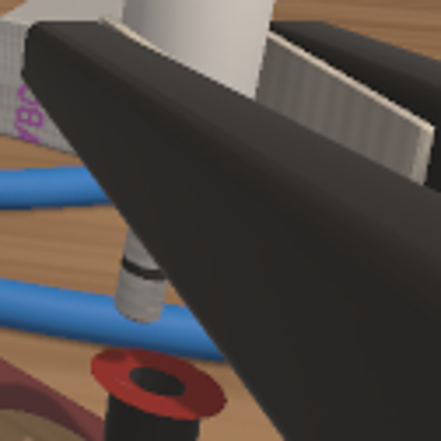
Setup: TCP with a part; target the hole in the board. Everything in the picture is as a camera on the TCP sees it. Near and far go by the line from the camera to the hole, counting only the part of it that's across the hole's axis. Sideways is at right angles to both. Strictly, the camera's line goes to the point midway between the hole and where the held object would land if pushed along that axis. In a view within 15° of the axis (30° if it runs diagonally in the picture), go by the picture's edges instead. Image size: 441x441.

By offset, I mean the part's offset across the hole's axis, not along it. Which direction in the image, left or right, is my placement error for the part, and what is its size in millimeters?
Left, 2.1 mm

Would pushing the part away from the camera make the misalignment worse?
Yes

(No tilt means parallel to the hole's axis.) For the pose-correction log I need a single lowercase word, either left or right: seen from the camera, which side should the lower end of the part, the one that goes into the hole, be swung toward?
right

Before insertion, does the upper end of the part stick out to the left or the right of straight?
right

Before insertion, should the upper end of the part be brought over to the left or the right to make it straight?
left
